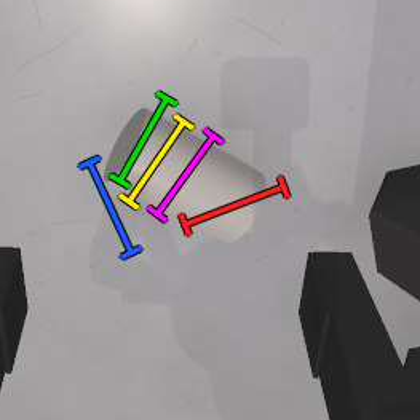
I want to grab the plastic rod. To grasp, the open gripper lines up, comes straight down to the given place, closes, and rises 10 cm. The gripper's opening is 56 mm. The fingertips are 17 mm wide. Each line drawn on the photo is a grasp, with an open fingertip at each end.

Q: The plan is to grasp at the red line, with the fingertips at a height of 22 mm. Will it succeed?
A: No.
